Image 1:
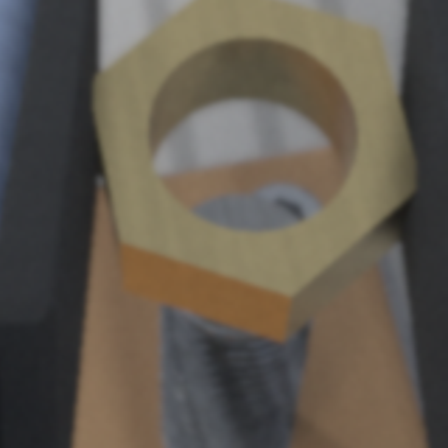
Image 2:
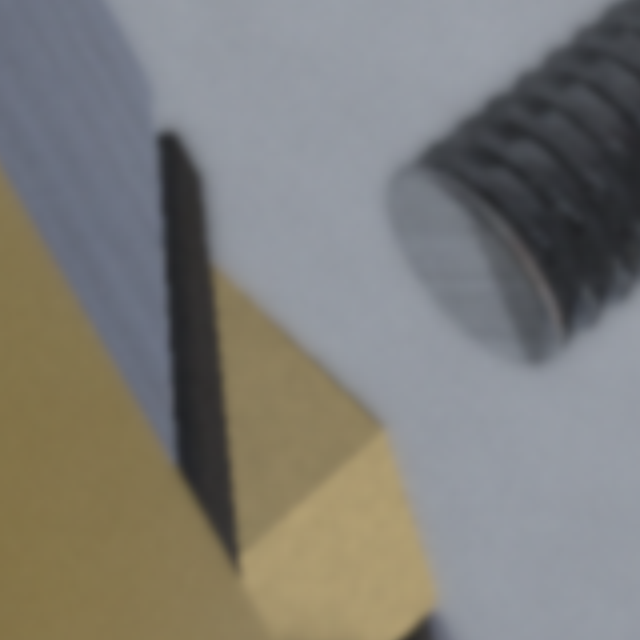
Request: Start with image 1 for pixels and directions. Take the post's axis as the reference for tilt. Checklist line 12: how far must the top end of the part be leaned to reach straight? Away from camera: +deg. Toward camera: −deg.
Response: 5.4°
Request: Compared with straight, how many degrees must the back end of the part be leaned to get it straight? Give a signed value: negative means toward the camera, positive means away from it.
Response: +5.4°
